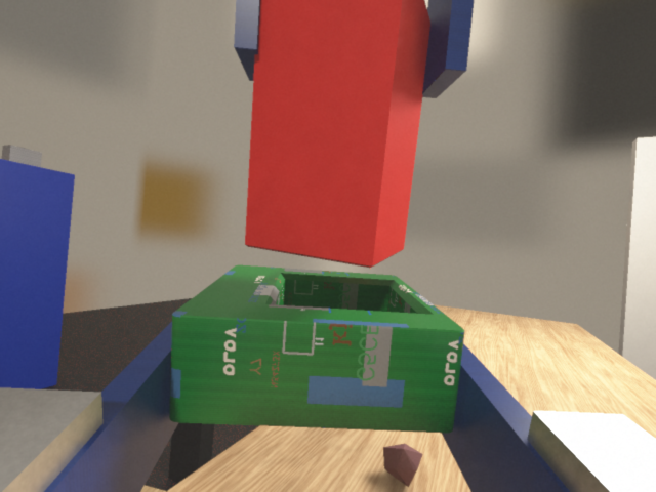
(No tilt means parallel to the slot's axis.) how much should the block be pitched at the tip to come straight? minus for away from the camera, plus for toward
+2.7°
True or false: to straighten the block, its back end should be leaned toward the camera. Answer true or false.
false
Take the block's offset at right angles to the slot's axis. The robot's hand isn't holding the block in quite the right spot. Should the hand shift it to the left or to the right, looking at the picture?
It should shift it to the right.
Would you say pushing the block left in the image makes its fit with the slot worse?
Yes
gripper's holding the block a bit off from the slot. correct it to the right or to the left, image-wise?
to the right
